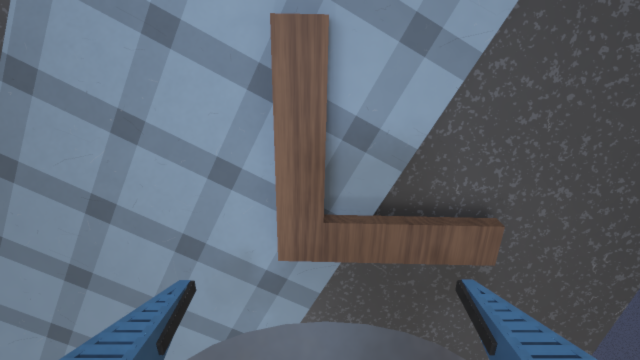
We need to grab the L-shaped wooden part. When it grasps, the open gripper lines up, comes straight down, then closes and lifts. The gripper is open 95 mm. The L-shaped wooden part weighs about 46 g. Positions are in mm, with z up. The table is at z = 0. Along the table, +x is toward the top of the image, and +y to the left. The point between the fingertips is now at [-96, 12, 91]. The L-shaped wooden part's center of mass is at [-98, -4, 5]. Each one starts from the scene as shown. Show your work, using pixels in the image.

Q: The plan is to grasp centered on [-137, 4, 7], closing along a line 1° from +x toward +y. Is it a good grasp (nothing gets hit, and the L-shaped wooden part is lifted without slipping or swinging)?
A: Open fingertips: [337, 180] and [336, 307]
Their height above the table: 7 mm
Way in: clear.
The fingers overlap it by 4 mm from their tips.
Width at the pads: 27 mm
Once gripped, the pads press on it head-on.
Weight: about 46 g
Center of mass: [350, 192], 32 mm horizontally from the middle of where it's gripped
The pads can hold that.
Answer: Yes

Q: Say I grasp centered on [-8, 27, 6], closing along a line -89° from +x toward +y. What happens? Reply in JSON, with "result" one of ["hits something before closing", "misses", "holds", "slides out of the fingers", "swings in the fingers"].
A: Open fingertips: [200, 29] and [391, 27]
Their height above the table: 6 mm
Way in: clear.
The fingers overlap it by 4 mm from their tips.
Width at the pads: 27 mm
Once gripped, the pads press on it head-on.
Weight: about 46 g
Center of mass: [350, 192], 94 mm horizontally from the middle of where it's gripped
The pads can hold that.
Answer: {"result": "holds"}

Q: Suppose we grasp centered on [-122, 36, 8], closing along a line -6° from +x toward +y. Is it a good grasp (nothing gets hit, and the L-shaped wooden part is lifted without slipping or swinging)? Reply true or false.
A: Open fingertips: [281, 291] and [291, 157]
Their height above the table: 8 mm
Way in: a finger hits the L-shaped wooden part at [288, 156].
Answer: false
